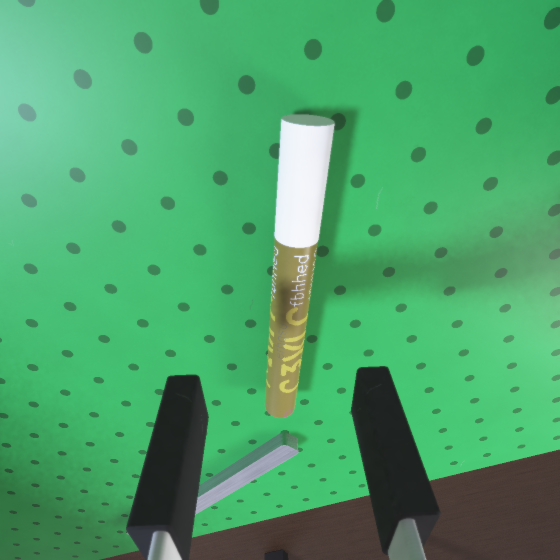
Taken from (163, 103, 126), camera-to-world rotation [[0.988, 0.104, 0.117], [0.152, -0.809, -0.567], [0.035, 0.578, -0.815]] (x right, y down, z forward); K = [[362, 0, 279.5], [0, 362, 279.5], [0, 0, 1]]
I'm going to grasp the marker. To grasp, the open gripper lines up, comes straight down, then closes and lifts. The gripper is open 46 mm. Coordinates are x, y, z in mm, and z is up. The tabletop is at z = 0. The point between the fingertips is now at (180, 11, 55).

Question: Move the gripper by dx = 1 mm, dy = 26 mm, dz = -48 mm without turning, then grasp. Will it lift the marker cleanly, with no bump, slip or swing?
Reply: Yes.

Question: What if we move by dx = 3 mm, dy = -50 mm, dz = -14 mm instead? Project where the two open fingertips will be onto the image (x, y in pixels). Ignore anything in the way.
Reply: (212, 444) and (322, 439)
